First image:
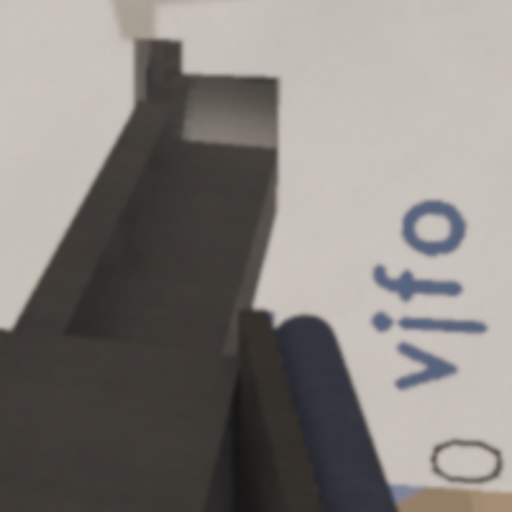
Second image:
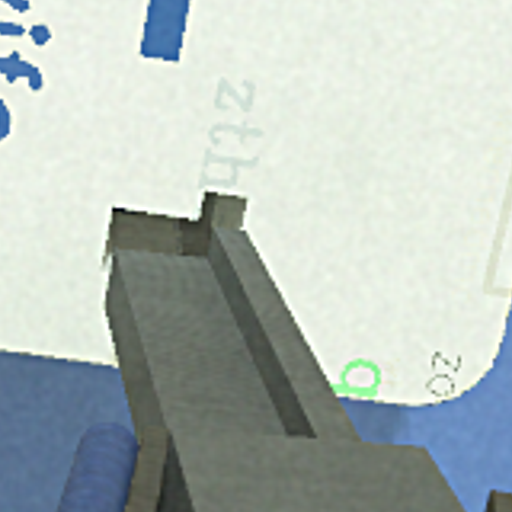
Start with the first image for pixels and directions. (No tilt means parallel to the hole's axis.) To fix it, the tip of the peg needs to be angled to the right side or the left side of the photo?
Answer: It needs to be angled to the left side.

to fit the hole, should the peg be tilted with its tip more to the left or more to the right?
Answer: left

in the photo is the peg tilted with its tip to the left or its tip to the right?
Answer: right

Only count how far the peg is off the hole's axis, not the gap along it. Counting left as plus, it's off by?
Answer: -0.7 mm

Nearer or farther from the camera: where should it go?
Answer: nearer
